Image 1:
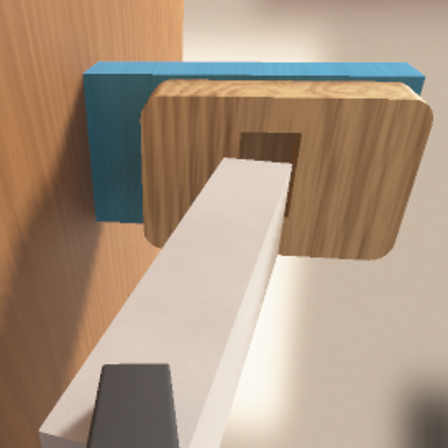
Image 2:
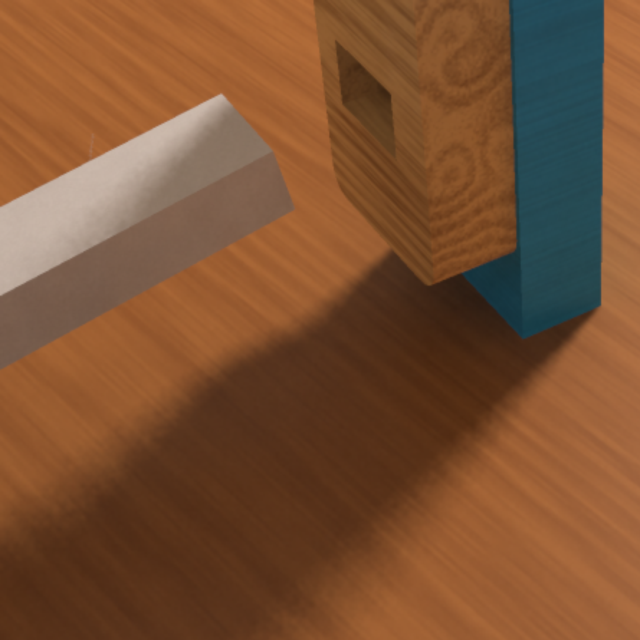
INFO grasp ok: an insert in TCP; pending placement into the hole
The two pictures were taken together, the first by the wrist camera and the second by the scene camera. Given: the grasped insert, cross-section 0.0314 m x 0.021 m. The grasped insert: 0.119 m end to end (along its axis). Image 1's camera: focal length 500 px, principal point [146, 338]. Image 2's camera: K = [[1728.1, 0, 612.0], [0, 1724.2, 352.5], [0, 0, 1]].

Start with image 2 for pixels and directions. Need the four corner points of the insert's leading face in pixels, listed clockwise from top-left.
[221, 93], [273, 151], [295, 209], [244, 151]
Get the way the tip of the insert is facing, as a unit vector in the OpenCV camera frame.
[0.82, -0.50, 0.29]
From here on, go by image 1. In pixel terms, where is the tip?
[251, 208]
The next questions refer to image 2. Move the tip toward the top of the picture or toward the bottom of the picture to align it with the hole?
up
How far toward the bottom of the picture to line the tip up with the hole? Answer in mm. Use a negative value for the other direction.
-4
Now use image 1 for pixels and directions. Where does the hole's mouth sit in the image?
[265, 176]
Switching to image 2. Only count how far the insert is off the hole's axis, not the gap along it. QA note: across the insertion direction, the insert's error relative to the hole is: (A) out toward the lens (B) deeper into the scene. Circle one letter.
B
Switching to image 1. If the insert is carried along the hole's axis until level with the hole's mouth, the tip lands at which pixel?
[251, 173]
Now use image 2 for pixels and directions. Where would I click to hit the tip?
[258, 151]
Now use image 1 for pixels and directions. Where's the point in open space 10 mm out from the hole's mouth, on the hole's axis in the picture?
[266, 186]
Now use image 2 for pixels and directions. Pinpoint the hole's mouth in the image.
[365, 99]
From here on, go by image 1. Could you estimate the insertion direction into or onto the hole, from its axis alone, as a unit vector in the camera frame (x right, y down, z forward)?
[0.16, -0.61, 0.77]
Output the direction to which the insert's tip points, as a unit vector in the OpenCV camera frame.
[0.34, -0.59, 0.73]
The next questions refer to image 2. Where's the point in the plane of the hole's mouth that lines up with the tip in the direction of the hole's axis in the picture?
[365, 113]
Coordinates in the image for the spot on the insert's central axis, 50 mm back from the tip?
[89, 240]
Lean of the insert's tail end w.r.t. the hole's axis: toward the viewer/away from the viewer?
away
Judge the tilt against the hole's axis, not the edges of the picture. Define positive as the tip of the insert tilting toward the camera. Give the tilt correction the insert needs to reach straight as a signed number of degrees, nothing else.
-6
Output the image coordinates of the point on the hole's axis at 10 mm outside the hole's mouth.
[332, 110]
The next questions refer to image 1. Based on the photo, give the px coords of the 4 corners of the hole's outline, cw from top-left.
[240, 131], [302, 133], [288, 217], [233, 214]
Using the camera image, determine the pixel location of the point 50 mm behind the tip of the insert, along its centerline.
[216, 286]
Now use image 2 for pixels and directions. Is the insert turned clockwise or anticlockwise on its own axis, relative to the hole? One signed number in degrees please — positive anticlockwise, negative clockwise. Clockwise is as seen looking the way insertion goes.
0
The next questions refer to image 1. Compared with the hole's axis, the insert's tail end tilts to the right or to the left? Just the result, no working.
left
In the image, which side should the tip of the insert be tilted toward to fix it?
Left
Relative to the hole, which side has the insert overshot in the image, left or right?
Left
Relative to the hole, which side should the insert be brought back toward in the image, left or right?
Right
